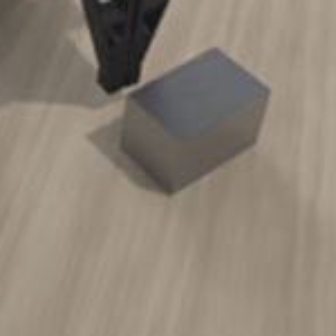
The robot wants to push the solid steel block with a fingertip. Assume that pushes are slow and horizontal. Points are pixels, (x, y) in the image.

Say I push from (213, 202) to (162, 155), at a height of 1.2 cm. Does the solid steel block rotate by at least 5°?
Yes
